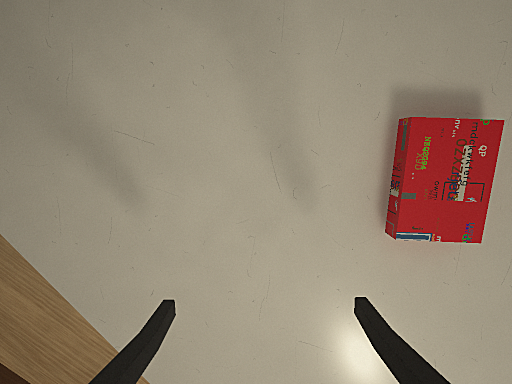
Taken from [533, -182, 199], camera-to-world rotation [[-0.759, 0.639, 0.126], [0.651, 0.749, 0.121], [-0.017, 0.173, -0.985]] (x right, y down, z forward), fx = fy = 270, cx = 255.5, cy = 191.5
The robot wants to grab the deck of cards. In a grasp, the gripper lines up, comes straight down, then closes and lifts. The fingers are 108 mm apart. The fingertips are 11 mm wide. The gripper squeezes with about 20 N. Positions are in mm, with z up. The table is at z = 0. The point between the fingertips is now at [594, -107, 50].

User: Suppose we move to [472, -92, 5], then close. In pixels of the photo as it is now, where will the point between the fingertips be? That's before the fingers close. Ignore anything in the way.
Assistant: [406, 183]

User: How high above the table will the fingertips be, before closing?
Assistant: 5 mm

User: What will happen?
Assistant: It's held firmly, and lifts cleanly.

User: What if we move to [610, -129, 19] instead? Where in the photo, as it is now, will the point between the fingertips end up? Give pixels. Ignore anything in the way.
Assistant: [226, 271]

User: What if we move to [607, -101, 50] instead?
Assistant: [254, 325]

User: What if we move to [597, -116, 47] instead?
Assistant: [251, 296]
